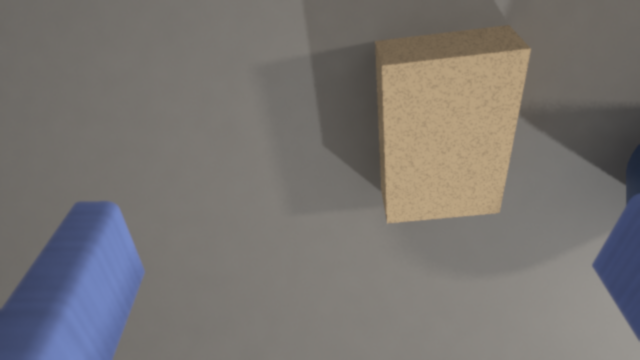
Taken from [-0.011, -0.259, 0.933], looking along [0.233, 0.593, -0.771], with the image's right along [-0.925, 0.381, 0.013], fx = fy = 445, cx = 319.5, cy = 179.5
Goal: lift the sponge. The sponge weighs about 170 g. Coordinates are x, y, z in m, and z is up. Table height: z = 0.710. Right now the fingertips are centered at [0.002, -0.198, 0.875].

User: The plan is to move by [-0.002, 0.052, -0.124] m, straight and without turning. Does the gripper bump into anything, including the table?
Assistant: No.

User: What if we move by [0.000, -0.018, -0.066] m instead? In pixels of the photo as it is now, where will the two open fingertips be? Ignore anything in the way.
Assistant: [166, 26] and [489, 22]

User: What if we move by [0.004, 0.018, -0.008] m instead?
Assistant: [181, 268] and [573, 262]

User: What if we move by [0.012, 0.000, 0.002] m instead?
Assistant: [79, 263] and [548, 256]
